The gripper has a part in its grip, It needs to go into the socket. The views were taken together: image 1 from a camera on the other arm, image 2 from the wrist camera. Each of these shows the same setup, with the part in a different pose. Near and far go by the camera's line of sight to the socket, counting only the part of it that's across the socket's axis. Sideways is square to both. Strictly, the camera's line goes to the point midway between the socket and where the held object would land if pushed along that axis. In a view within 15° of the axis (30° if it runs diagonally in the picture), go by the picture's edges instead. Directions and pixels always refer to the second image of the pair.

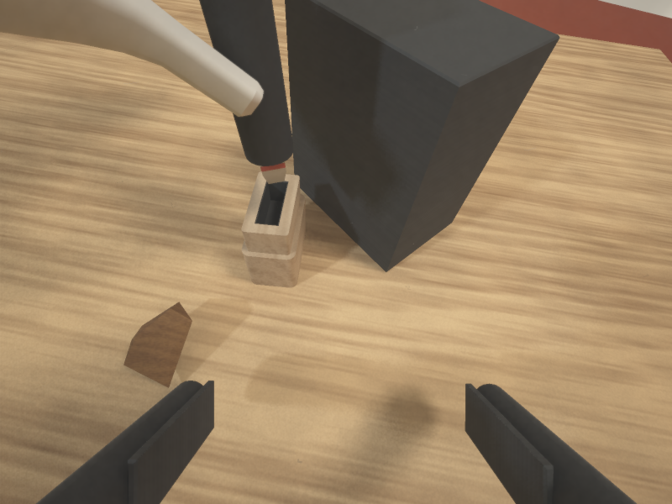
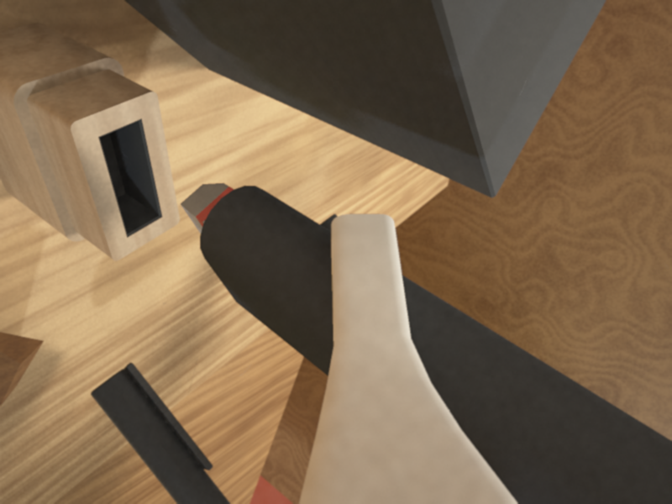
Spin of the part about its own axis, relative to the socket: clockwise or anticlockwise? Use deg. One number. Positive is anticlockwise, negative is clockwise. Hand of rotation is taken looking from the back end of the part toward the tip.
19
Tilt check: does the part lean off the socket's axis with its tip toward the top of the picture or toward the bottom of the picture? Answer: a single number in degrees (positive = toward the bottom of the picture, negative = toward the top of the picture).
-3
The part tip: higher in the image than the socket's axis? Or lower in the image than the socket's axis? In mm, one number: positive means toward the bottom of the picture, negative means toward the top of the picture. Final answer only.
-1.1
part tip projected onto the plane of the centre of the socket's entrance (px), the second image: [144, 181]

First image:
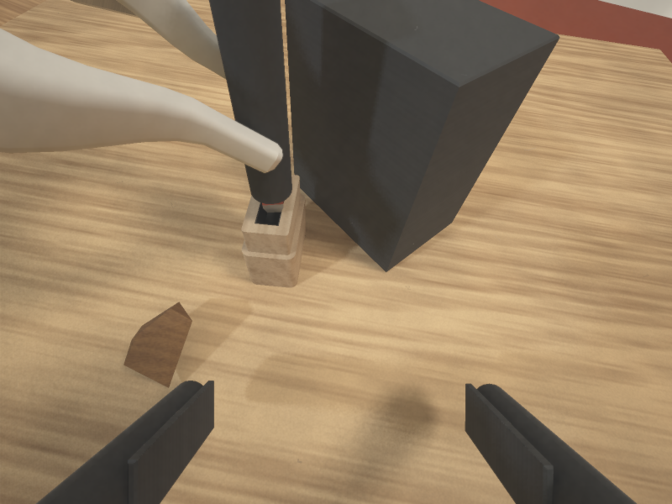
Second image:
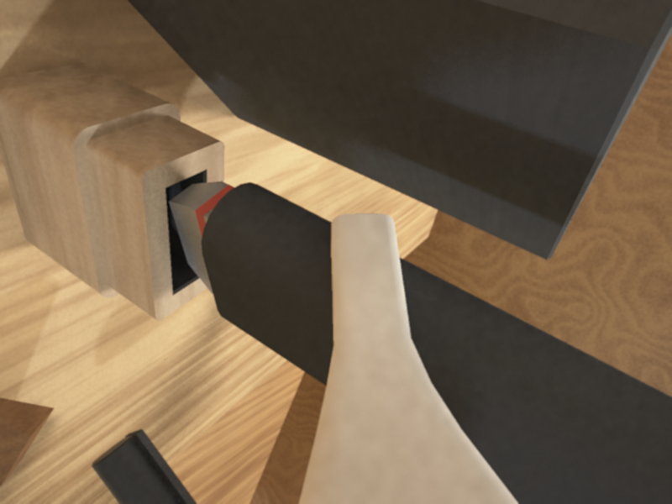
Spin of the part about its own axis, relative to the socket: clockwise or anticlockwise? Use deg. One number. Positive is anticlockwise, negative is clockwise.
13
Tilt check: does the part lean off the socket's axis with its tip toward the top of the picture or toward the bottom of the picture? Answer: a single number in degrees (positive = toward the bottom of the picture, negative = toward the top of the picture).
0
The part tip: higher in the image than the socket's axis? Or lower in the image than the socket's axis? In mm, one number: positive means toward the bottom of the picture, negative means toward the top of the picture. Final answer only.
-1.4
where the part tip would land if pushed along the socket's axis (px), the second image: [189, 225]

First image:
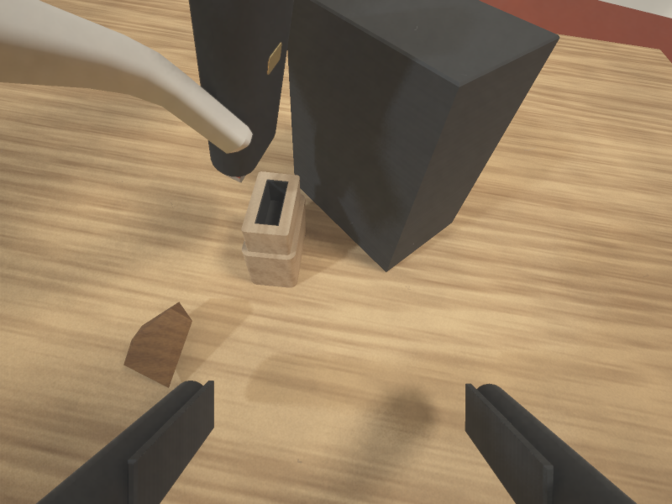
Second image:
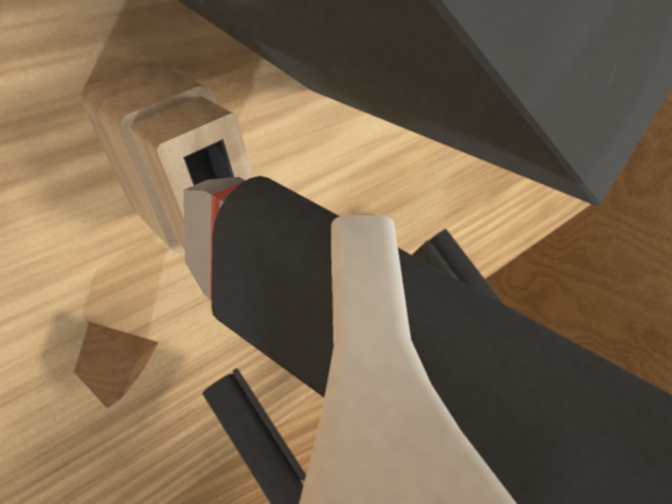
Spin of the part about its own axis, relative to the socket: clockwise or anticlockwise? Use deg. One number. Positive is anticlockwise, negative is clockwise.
-14
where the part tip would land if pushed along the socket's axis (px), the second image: [166, 196]
